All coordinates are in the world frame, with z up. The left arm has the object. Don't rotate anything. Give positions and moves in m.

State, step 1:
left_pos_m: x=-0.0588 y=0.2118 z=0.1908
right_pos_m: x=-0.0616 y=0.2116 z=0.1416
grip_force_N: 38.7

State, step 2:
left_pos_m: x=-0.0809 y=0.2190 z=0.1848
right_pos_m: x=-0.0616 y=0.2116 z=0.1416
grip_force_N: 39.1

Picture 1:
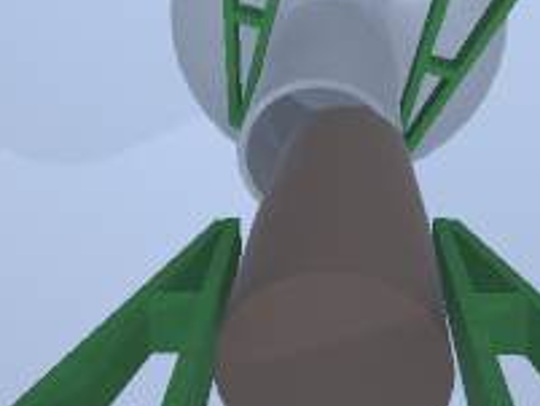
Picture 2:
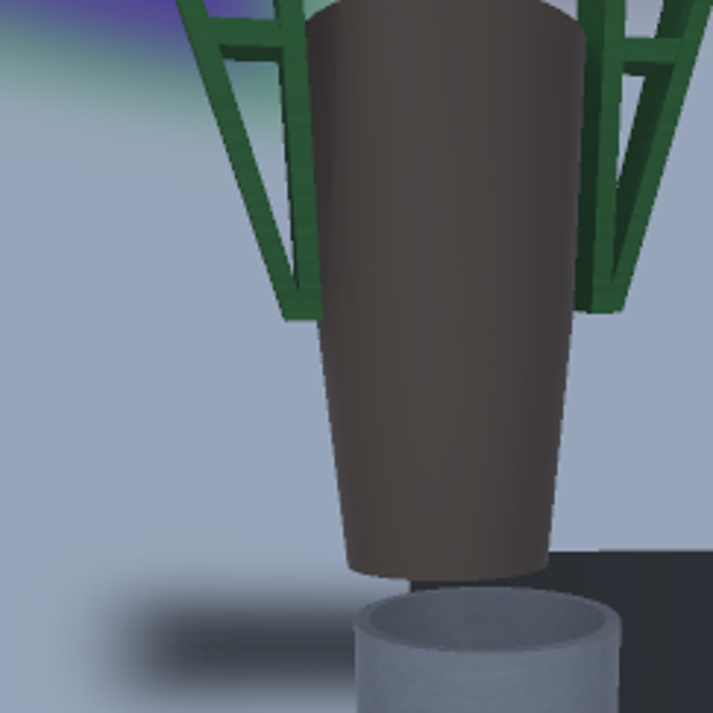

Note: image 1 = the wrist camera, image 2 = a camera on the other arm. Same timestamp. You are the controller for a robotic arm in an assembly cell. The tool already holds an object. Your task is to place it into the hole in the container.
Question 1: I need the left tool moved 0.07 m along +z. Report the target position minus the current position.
x=0.0000 y=0.0000 z=0.0700

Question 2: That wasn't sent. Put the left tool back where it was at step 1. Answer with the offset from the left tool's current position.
x=0.0221 y=-0.0072 z=0.0060
